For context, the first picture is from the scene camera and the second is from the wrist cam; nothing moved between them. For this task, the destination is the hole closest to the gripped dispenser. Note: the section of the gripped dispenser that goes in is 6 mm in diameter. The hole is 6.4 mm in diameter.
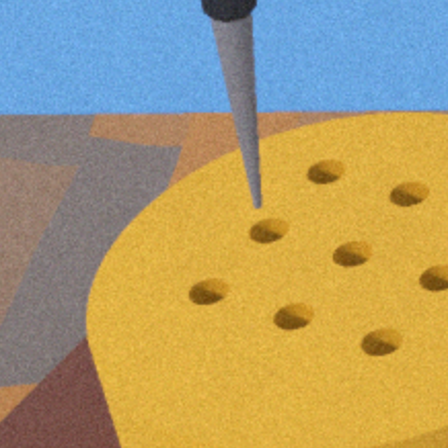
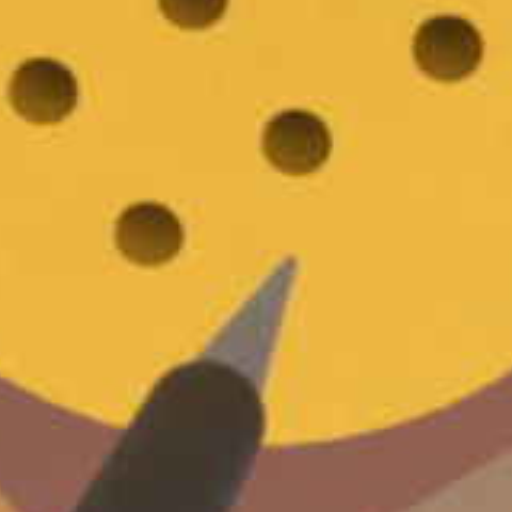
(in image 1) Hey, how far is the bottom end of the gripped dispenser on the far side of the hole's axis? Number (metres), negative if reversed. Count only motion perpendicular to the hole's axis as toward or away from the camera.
-0.002
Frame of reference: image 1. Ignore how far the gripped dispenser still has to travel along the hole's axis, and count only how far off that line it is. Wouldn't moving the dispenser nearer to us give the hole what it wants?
No
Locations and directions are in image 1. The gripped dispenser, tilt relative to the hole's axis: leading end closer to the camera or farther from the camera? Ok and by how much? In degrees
closer, 4°
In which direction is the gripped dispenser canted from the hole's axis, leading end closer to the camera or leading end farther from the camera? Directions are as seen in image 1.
closer
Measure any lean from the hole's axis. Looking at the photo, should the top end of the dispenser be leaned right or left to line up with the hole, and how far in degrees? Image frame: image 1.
Left, 5°
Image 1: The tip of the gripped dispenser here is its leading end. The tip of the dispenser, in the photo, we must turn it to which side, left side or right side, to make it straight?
right
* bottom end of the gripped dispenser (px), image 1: (258, 206)
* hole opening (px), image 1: (294, 316)
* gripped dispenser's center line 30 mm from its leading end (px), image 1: (232, 28)
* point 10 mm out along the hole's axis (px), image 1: (281, 266)
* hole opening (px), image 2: (296, 142)
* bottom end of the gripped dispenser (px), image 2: (290, 262)
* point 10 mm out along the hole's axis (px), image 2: (284, 182)
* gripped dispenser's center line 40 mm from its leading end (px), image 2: (183, 458)
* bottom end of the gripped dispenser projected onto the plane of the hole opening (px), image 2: (317, 159)
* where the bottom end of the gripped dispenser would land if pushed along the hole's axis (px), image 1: (289, 326)
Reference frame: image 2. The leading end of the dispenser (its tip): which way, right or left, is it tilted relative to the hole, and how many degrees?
Right, 5°
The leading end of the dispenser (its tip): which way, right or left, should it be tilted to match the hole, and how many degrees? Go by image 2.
Left, 5°
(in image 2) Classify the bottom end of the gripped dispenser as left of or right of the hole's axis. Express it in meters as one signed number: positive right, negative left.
+0.002
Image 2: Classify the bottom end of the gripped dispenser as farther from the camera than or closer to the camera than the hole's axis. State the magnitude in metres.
farther, 0.001 m
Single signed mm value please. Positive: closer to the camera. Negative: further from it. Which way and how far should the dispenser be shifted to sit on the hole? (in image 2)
1
